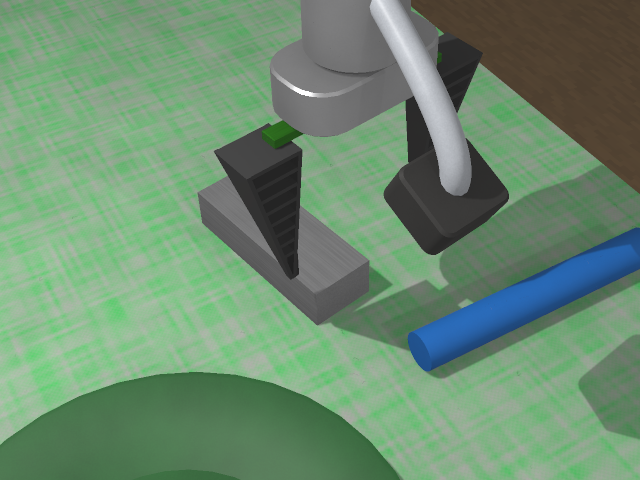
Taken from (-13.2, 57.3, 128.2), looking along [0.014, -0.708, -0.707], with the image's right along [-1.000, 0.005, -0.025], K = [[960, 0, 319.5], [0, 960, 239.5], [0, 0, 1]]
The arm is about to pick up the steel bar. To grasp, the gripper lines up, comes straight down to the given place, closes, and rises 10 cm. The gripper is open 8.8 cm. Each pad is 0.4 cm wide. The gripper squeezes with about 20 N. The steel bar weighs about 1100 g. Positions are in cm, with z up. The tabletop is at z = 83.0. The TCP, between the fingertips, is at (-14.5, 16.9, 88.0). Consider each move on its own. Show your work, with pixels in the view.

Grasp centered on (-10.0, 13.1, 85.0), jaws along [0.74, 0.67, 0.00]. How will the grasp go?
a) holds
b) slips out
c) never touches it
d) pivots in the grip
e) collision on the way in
Open fingertips: (230, 265) and (333, 199)
Their height above the table: 2.0 cm
Way in: clear.
The fingers overlap it by 0.9 cm from their tips.
Width at the pads: 4.2 cm
Once gripped, the pads press on it head-on.
Weight: about 1100 g
Center of mass: (281, 240), 0.2 cm horizontally from the middle of where it's gripped
The pads can hold that.
Answer: a

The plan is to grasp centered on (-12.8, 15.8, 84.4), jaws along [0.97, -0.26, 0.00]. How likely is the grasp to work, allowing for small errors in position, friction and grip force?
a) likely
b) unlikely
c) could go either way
Open fingertips: (261, 254) and (396, 278)
Their height above the table: 1.4 cm
Way in: a finger hits the steel bar at (257, 237).
Answer: b

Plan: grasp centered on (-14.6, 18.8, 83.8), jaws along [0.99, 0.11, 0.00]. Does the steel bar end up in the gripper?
Open fingertips: (286, 316) and (429, 301)
Their height above the table: 0.8 cm
Way in: clear.
The fingers overlap it by 2.0 cm from their tips.
They only catch its edge, so the first finger pushes it aside.
Answer: No

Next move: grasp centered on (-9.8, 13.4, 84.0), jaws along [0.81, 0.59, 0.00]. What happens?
Open fingertips: (224, 275) and (335, 216)
Their height above the table: 1.0 cm
Way in: clear.
The fingers overlap it by 1.8 cm from their tips.
Width at the pads: 4.2 cm
Once gripped, the pads press on it head-on.
Weight: about 1100 g
Center of mass: (281, 240), 0.0 cm horizontally from the middle of where it's gripped
The pads can hold that.
Answer: It's held firmly, and lifts cleanly.
